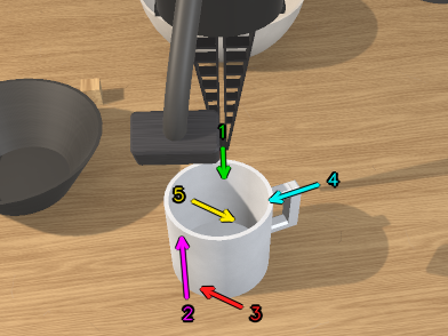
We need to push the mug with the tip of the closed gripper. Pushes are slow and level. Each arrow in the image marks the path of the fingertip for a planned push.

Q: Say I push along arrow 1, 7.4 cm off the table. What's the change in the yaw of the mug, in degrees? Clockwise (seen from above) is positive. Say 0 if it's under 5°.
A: 0
